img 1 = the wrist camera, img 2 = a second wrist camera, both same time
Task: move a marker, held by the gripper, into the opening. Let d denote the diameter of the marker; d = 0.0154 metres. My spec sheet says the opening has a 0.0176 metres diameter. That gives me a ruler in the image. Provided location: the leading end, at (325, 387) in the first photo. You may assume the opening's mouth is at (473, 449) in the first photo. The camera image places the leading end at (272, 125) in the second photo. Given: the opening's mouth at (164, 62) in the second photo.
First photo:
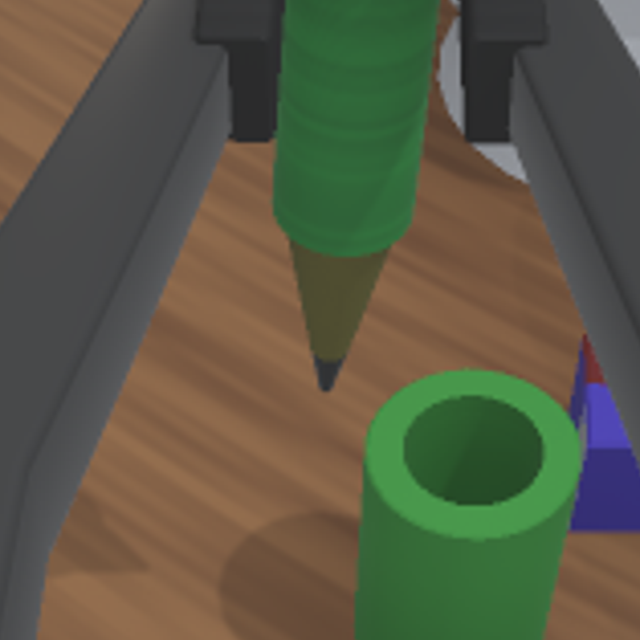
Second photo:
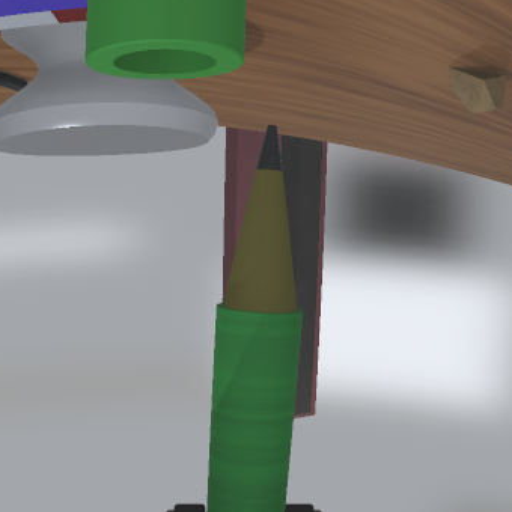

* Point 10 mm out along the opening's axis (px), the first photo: (479, 404)
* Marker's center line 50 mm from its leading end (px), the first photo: (353, 91)
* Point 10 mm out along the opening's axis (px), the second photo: (163, 116)
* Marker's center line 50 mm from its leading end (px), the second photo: (253, 399)
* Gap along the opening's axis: 11 mm
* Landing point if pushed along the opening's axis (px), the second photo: (273, 64)
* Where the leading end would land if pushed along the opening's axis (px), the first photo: (324, 440)
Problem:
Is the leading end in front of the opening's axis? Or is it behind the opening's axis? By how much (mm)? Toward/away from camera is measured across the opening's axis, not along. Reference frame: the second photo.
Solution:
0 mm
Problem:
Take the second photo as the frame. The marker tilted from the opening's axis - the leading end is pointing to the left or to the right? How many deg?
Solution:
Right, 2°
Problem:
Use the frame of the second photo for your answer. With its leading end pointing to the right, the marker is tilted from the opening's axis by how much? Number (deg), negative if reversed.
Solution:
+2
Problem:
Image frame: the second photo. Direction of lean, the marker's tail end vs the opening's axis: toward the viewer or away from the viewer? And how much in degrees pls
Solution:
Away, 1°
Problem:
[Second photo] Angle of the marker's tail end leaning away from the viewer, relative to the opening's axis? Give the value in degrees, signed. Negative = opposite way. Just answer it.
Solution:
+1
